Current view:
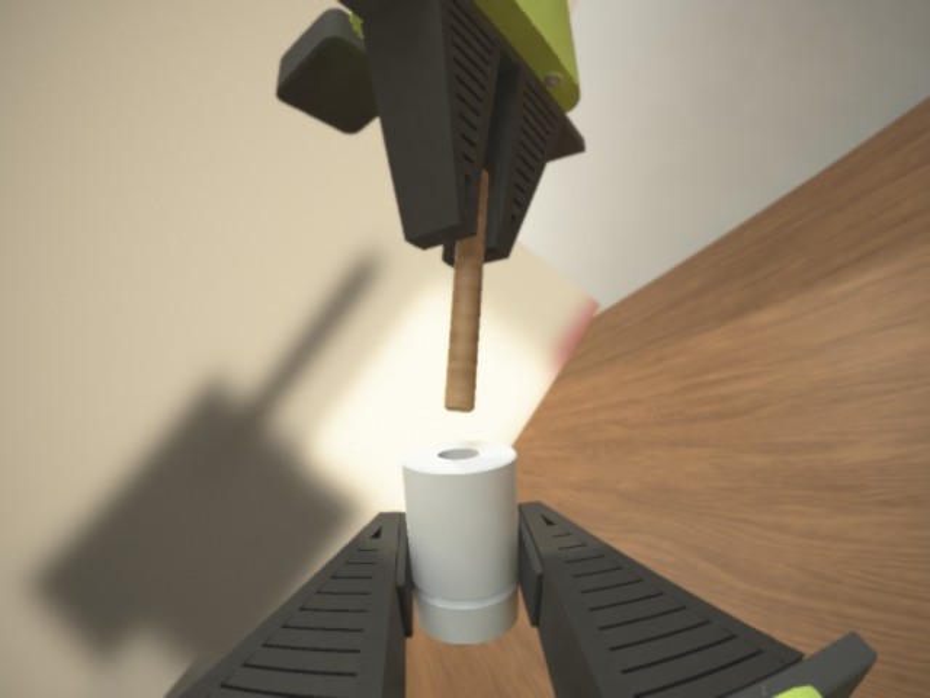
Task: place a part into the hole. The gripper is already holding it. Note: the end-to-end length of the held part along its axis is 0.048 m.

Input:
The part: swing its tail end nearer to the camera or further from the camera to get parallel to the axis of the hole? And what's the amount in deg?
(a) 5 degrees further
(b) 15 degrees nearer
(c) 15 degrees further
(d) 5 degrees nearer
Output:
b

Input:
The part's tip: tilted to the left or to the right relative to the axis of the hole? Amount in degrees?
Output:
7 degrees left

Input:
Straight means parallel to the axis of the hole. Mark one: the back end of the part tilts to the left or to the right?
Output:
right

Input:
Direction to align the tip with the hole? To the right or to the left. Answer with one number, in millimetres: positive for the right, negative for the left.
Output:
-0.5

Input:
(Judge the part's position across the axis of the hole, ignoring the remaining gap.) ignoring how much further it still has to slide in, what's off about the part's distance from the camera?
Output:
it's too far

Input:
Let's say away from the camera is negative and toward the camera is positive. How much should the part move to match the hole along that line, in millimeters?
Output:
+1.7 mm

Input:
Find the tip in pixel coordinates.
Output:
[459, 411]

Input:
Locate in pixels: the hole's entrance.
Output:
[458, 453]

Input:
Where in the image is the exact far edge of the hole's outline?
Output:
[458, 448]

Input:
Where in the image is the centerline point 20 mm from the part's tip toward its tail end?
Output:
[466, 300]

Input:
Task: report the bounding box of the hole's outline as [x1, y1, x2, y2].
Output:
[437, 448, 479, 460]

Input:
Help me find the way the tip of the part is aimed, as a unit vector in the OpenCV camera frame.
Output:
[-0.07, 0.97, -0.23]

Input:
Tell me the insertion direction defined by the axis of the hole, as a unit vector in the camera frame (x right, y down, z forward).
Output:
[0.05, 1.00, 0.04]

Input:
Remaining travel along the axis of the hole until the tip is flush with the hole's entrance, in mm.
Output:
7.1 mm

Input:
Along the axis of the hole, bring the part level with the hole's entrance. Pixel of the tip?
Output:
[461, 451]

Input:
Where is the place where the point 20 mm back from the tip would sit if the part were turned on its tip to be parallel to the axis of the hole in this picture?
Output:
[453, 294]
